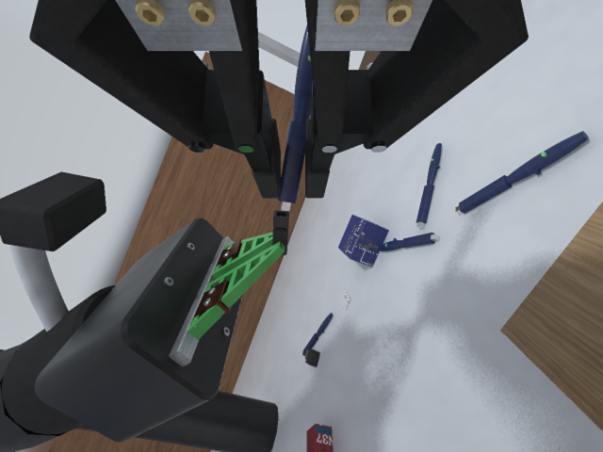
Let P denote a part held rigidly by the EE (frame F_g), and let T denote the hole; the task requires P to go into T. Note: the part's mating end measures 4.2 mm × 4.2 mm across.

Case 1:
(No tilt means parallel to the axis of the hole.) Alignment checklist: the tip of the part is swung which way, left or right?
left
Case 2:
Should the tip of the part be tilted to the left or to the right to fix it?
The tip should be tilted to the right.
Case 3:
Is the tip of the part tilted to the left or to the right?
The tip is tilted to the left.
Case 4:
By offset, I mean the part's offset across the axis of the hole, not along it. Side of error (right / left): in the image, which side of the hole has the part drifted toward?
Right
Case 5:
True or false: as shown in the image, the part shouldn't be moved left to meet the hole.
False
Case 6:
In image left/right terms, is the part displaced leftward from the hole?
No
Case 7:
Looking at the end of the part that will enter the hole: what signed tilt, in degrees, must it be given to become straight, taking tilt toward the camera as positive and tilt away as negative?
-8°
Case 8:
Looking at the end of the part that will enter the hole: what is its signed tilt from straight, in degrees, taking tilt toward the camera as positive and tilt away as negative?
8°
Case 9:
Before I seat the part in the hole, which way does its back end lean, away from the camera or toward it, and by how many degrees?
Away from the camera, by 8 degrees.
